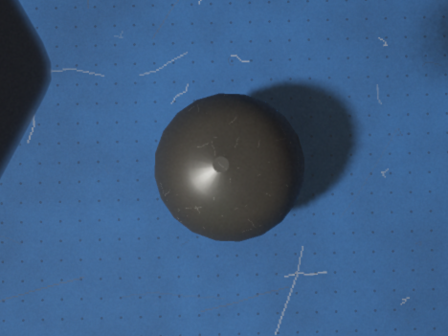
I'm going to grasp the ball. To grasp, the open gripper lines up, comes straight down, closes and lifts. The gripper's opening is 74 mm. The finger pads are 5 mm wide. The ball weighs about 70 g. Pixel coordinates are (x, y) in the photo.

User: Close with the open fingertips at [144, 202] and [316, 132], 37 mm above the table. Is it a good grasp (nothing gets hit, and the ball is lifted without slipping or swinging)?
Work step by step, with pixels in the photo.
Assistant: Way in: clear.
The fingers overlap it by 24 mm from their tips.
Width at the pads: 58 mm
Once gripped, the pads press on it about 10° from head-on.
Weight: about 70 g
Center of mass: [231, 167], 1 mm horizontally from the middle of where it's gripped
The pads can hold that.
Answer: Yes.
